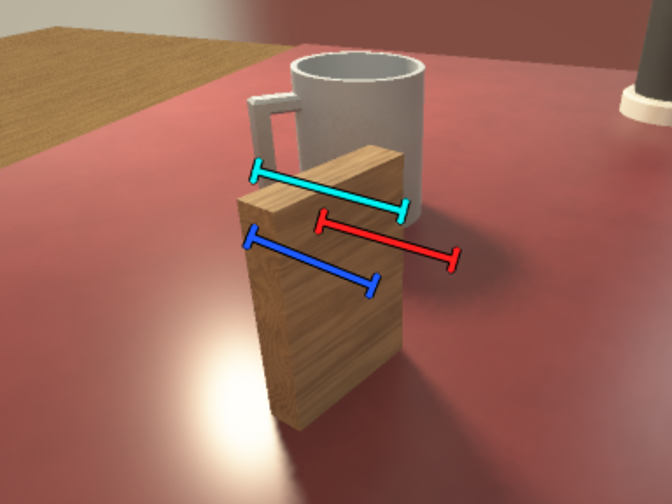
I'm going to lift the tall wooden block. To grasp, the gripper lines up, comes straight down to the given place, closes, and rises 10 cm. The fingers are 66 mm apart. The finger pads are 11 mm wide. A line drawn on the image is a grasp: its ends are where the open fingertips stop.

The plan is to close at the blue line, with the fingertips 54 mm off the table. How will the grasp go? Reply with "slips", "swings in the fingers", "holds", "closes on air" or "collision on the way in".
holds
